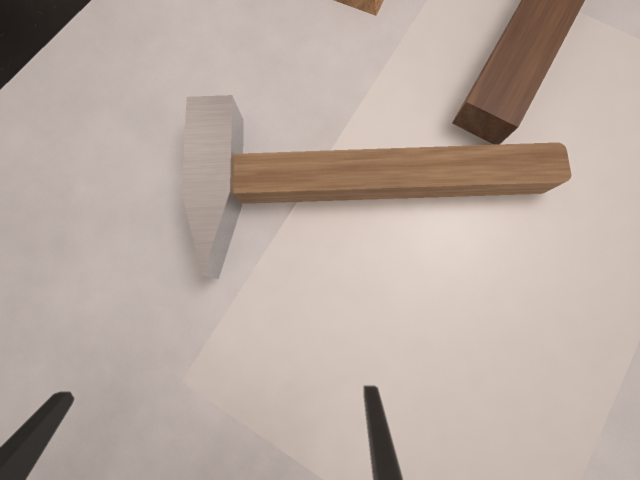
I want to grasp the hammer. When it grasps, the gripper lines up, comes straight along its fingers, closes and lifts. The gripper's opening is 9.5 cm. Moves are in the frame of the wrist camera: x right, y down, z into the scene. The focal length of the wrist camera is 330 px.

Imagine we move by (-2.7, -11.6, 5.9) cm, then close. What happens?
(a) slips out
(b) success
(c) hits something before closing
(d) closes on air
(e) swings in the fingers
d

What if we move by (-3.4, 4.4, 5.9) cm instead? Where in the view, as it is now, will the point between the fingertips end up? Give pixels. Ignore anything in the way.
(185, 425)

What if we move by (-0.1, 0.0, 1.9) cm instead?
(230, 368)

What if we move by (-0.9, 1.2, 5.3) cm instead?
(231, 366)

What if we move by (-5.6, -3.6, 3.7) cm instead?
(115, 269)
